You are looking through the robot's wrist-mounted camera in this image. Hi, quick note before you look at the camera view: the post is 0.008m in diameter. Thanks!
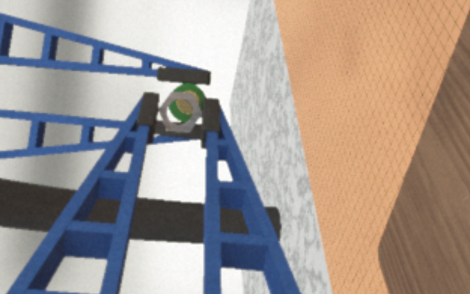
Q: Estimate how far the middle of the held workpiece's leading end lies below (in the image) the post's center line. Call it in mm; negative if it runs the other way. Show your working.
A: Leading end at [179, 111], post at [188, 102]
Gap along the axis ≈ 2.6 mm
Pushed straight on, it lands at [179, 111]
Its miss has a component of 9.5 px toward the bottom of the picture
Scale that way ≈ 2.93 px/mm
Offset = 9.5 / 2.93 = 3.2 mm
=> 3.2
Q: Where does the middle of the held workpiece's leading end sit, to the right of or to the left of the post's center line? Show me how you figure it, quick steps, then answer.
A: Leading end at [179, 111], post at [188, 102]
Gap along the axis ≈ 2.6 mm
Pushed straight on, it lands at [179, 111]
Its miss has a component of 8.8 px left
Scale that way ≈ 2.88 px/mm
Offset = 8.8 / 2.88 = 3.1 mm
=> Left
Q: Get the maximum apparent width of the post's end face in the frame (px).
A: 22 px
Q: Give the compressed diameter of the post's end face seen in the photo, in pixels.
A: 22 px
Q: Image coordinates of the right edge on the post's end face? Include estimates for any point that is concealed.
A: [199, 102]
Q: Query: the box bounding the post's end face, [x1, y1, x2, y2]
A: [177, 91, 199, 113]
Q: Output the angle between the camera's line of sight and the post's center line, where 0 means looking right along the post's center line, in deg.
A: 1 degree
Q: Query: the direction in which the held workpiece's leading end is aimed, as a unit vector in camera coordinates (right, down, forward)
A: [-0.13, 0.19, 0.97]
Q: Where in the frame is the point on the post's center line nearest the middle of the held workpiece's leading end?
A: [188, 102]
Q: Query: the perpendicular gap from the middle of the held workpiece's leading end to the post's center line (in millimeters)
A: 4.5 mm
